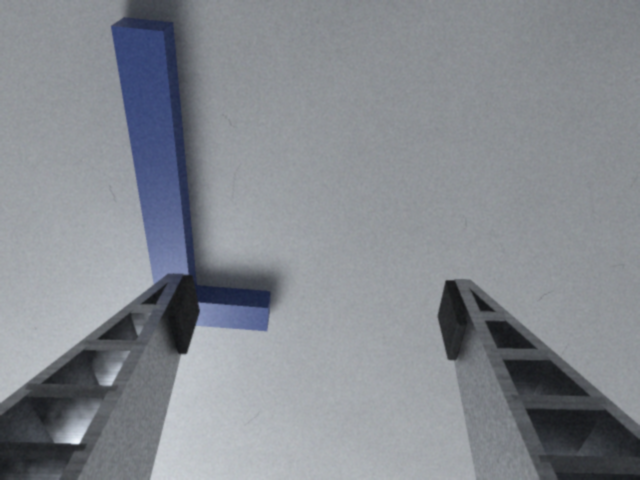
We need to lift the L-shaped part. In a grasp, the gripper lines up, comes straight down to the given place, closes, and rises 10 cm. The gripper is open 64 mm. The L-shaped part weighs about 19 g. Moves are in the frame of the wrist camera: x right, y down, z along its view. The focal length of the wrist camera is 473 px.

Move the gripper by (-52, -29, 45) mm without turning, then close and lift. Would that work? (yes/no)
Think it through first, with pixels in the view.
Open fingertips: (84, 198) and (263, 201)
Their height above the table: 4 mm
Way in: clear.
The fingers overlap it by 6 mm from their tips.
Width at the pads: 14 mm
Once gripped, the pads press on it head-on.
Weight: about 19 g
Center of mass: (181, 226), 12 mm horizontally from the middle of where it's gripped
The pads can hold that.
Answer: yes
